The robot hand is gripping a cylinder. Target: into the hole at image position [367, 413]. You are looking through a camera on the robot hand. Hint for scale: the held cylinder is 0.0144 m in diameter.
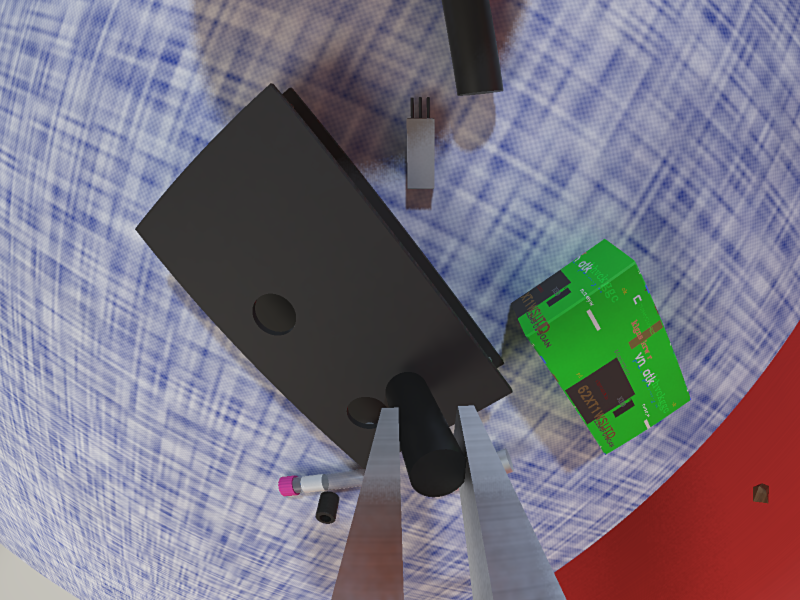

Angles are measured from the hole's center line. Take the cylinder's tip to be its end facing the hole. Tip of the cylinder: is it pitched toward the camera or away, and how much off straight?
Away, 13°
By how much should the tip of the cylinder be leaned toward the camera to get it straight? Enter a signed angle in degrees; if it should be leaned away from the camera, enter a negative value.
13°
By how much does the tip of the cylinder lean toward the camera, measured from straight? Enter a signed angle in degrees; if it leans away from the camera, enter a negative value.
-13°
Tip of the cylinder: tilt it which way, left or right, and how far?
10° to the right
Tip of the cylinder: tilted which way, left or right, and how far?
10° to the left
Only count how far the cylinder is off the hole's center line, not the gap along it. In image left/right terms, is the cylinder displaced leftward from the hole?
No
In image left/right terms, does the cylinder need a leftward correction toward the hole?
Yes
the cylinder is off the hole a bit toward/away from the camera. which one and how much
toward, 15.5 mm
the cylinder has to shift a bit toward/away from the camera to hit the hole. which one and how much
away, 15.5 mm
